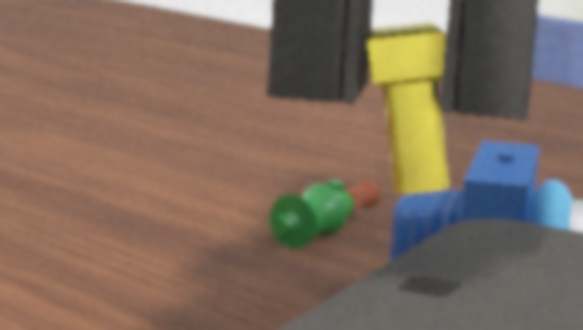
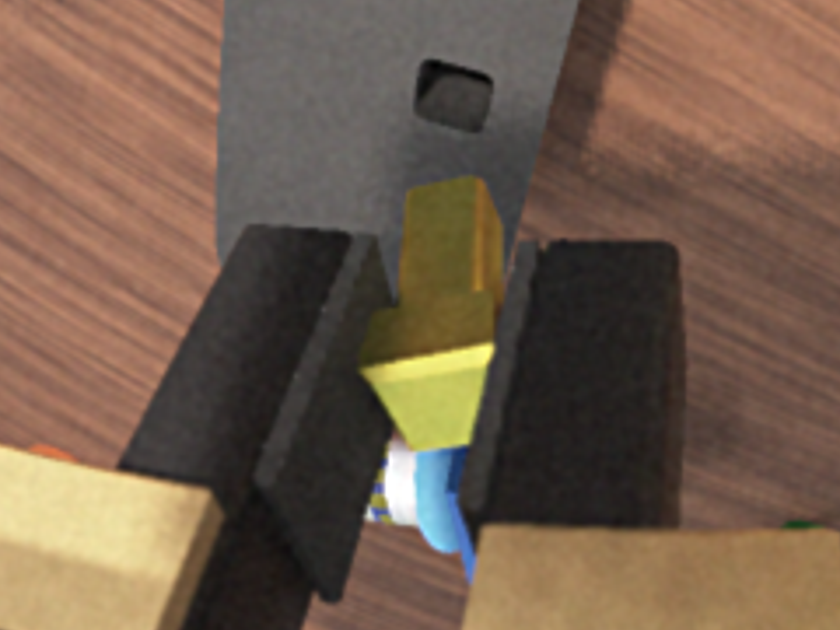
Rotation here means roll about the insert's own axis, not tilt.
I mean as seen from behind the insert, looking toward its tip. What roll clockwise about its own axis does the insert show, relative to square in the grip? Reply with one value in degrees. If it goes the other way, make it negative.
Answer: -9
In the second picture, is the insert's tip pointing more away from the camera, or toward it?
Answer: Away
